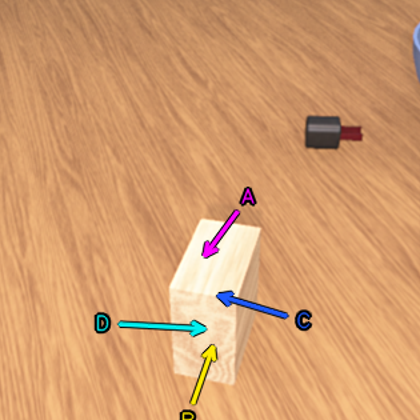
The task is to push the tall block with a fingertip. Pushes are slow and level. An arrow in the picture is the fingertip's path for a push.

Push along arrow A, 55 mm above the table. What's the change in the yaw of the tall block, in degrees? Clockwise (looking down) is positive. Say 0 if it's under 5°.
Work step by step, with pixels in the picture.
The push goes from (236, 212) to (205, 254).
In the picture, it goes mostly down.
The center of mass is at (217, 300). Projected to the push's height, it's at (217, 270).
The push's line passes left of the center of mass.
Pushing down, left of the center of mass, turns it counterclockwise.
Answer: -23
